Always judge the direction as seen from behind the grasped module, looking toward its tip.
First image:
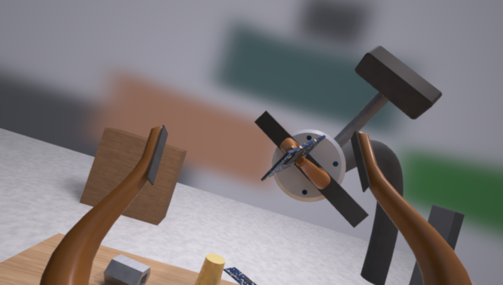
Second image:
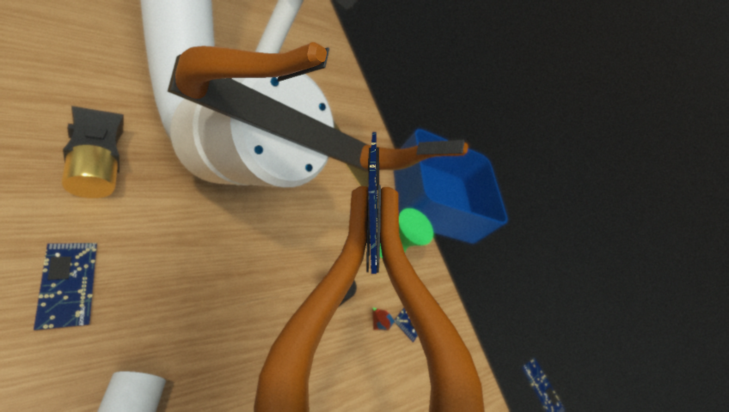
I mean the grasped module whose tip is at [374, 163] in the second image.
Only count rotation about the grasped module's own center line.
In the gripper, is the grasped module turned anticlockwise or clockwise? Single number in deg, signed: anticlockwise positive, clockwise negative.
3
